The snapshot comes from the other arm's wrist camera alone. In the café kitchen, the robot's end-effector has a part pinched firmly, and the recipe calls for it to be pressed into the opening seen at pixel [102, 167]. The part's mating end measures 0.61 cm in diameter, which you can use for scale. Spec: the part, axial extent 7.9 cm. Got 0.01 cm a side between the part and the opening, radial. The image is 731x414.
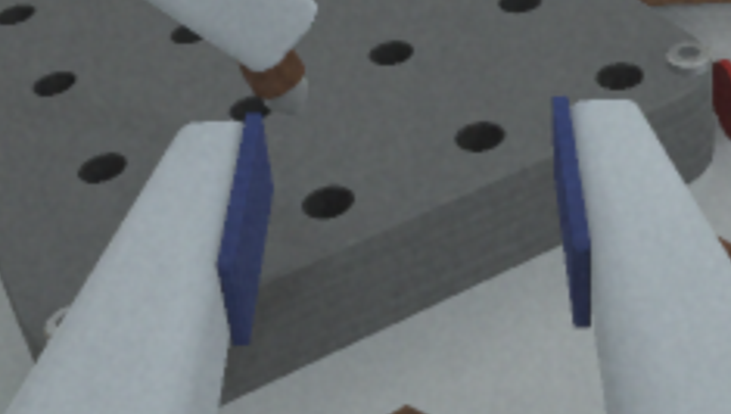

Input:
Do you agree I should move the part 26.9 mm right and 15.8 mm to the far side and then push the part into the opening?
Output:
No. That move goes the wrong way. Swing the part's top 12° right and 18° to the far side, pivoting on its tip. Move the part 26.9 mm left and 15.8 mm to the far side. Then slide it straight in.

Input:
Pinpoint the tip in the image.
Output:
(292, 105)

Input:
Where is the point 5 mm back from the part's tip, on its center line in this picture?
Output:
(280, 83)

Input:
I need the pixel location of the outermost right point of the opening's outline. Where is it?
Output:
(124, 161)

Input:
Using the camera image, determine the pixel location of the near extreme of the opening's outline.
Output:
(104, 180)

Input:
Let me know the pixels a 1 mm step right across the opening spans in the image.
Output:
7.2

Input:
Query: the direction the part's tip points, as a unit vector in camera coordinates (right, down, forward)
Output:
[0.23, 0.57, 0.79]

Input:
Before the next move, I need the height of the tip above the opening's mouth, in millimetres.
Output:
11.6 mm

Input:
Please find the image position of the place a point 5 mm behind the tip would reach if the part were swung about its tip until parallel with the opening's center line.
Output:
(285, 73)

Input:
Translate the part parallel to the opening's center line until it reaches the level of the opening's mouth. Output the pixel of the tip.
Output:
(309, 175)
